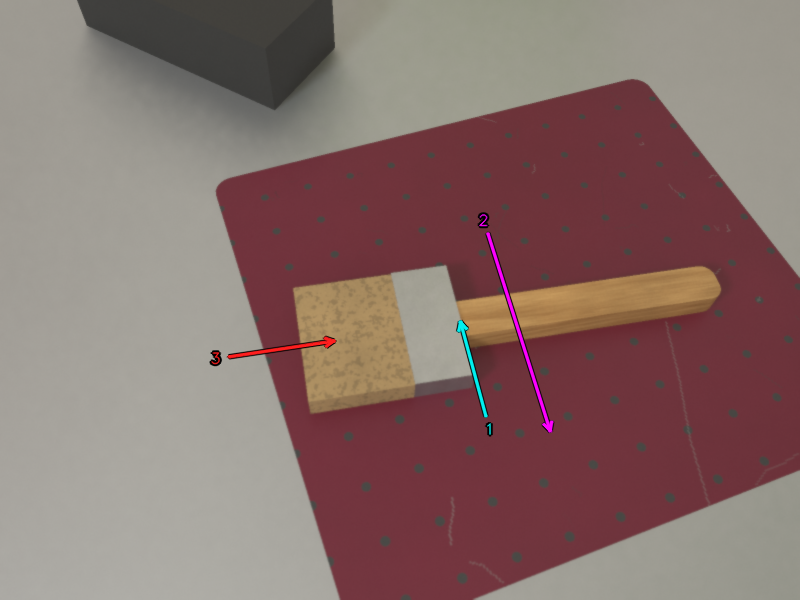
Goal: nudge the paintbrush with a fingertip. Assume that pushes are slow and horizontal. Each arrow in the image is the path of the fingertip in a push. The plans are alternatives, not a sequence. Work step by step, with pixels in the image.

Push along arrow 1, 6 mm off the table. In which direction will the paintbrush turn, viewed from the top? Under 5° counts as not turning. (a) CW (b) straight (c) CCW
Center of mass: [461, 324]
Path: [485, 415] to [460, 322]
The line of the push goes through the center of mass.
That leaves almost no lever to turn it.
Answer: b

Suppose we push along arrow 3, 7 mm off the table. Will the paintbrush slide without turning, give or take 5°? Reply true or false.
Center of mass: [461, 324]
Path: [229, 356] to [333, 341]
Looking along the push, its line passes 1 mm left of the center of mass.
That leaves almost no lever to turn it.
Answer: true
